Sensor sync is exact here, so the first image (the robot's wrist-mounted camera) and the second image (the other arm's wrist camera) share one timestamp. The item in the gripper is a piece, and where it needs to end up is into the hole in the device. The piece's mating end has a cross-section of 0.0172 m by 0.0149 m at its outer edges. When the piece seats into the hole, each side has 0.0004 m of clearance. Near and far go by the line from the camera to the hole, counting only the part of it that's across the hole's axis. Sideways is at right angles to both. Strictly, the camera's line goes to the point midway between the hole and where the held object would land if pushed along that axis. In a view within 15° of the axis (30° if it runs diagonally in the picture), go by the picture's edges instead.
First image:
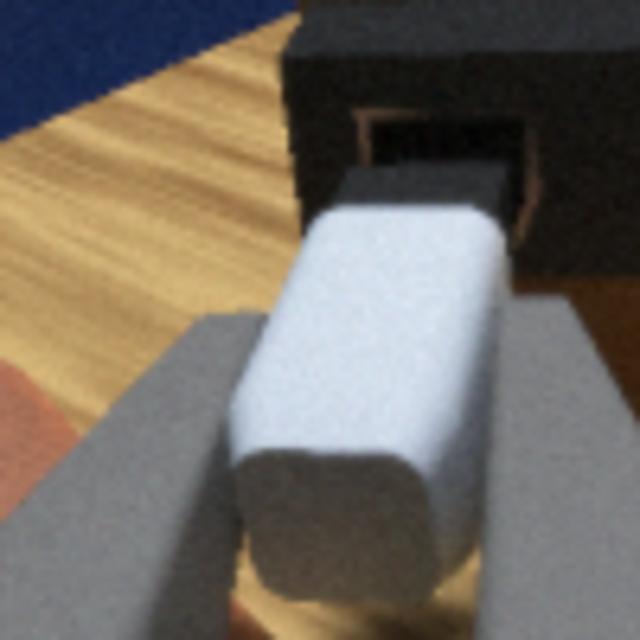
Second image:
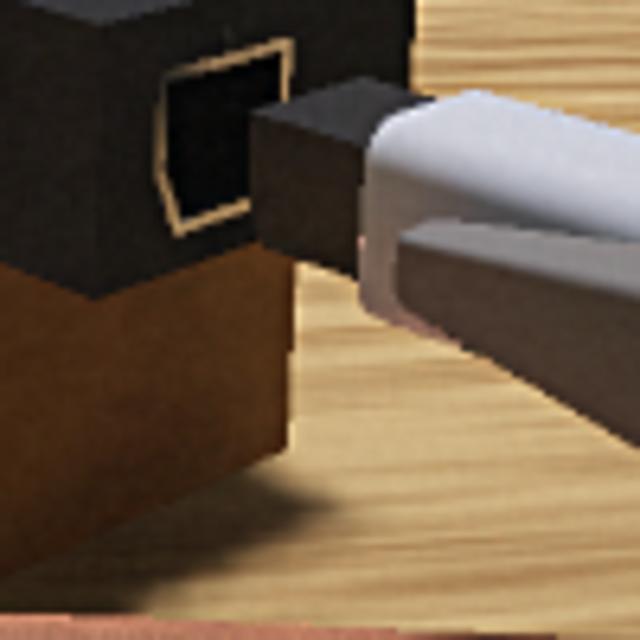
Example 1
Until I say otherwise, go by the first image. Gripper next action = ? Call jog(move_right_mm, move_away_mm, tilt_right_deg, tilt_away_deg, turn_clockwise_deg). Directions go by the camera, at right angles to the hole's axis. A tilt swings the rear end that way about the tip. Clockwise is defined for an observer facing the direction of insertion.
jog(0.1, 0.0, 0, 0, 0)
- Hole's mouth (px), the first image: (451, 180)
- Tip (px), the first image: (435, 224)
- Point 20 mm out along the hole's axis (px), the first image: (422, 266)
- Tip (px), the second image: (303, 163)
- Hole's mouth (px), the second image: (223, 137)
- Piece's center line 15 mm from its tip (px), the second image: (422, 202)
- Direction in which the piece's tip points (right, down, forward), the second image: [-0.69, -0.20, 0.70]
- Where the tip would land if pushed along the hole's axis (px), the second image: (222, 137)
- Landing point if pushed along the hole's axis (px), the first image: (450, 180)
